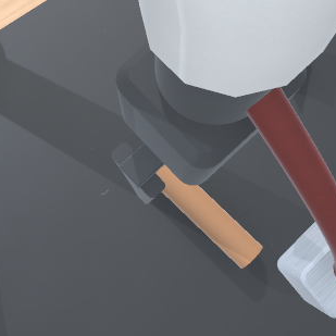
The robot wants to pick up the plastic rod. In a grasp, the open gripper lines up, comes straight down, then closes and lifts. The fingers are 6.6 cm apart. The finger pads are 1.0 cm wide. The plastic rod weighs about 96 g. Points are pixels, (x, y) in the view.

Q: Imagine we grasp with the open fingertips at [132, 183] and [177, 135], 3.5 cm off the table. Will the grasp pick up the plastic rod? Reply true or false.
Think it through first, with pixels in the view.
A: Way in: clear.
Between the pads: nothing. They close 0.4 cm short of it.
Answer: false
